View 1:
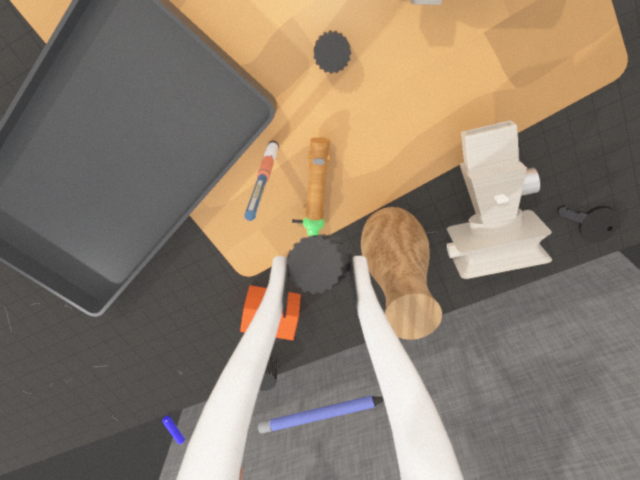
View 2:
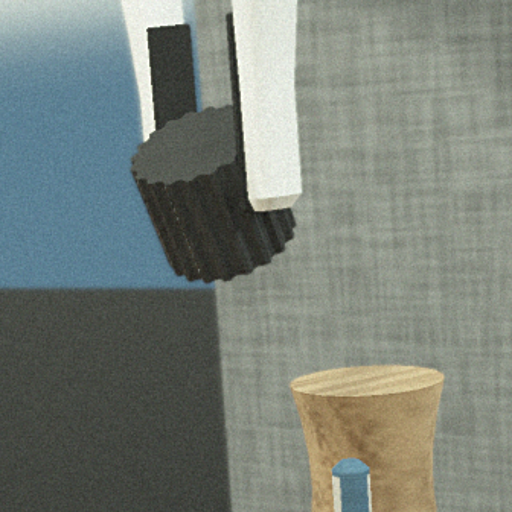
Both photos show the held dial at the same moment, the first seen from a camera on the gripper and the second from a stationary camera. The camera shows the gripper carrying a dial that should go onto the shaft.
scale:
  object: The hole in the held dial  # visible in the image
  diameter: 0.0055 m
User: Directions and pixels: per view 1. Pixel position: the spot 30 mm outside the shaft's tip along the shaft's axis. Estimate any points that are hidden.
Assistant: (238, 251)
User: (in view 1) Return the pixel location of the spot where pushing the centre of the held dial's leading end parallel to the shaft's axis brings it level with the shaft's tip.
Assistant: (326, 226)
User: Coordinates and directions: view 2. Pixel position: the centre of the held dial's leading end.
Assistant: (231, 242)
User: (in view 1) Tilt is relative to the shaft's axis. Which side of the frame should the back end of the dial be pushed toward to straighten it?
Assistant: Right
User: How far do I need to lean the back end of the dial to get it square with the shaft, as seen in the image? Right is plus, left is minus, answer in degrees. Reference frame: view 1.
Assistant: 18°
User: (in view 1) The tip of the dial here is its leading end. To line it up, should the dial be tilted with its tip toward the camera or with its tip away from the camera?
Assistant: Tilt it 24° with its tip toward the camera.
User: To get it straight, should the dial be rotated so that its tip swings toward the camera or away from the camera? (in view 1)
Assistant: Toward the camera
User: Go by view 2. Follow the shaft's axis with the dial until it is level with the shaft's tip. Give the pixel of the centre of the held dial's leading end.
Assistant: (244, 419)
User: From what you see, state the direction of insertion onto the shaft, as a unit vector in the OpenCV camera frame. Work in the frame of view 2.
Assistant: [0.11, 0.97, 0.20]
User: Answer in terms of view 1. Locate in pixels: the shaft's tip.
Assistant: (249, 217)
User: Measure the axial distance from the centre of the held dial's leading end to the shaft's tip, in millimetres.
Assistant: 29.0
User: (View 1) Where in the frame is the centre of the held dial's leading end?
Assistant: (327, 260)
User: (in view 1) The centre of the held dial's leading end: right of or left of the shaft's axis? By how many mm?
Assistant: 34.7 mm right
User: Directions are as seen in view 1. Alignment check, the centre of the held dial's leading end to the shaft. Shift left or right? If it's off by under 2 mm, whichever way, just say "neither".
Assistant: left
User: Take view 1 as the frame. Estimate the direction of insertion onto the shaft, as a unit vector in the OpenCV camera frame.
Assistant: [0.01, -0.48, 0.88]
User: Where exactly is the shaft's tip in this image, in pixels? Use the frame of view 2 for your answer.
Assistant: (349, 460)
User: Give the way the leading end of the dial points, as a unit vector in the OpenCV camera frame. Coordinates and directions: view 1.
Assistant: [0.26, -0.03, 0.97]
